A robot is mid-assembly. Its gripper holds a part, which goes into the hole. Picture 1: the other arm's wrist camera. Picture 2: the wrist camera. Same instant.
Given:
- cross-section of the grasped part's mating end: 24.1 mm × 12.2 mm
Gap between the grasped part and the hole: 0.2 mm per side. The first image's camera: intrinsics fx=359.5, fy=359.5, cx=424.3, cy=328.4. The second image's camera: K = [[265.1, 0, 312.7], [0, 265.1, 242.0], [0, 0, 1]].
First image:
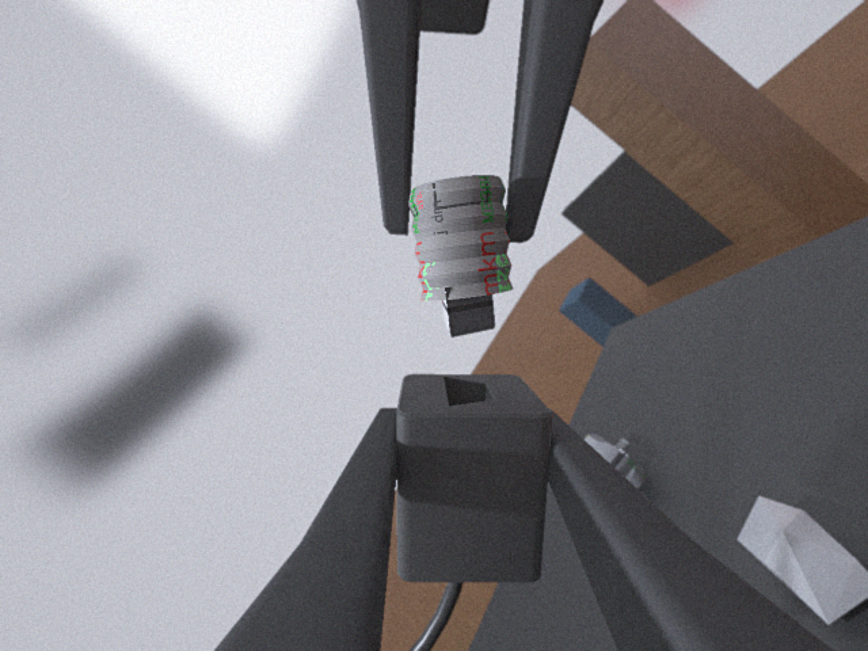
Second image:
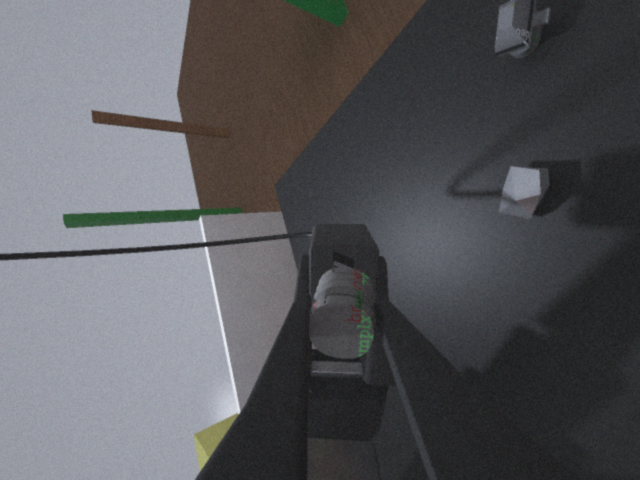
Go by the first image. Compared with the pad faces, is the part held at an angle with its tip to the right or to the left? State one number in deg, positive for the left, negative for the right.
-10.7
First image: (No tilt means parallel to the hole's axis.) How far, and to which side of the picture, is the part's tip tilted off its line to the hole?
7.3° to the right
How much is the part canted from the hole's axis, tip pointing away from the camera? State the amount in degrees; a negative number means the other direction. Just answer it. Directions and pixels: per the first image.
+1.4
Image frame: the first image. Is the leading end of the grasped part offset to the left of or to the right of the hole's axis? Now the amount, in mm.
0.3 mm left
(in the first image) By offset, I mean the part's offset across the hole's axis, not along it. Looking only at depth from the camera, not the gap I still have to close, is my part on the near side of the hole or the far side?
It's on the far side.
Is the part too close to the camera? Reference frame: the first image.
No.
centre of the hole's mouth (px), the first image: (468, 389)
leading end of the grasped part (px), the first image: (469, 327)
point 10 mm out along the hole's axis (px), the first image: (469, 355)
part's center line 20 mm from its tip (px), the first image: (461, 254)
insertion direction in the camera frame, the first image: [-0.01, 0.99, 0.17]
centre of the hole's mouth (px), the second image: (343, 272)
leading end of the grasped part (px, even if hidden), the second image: (346, 283)
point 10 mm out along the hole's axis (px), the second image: (345, 280)
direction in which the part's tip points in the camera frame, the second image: [0.17, -0.32, 0.93]
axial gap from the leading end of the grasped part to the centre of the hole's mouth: 17.5 mm
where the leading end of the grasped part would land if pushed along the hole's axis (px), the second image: (344, 268)
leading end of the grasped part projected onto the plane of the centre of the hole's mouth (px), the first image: (467, 387)
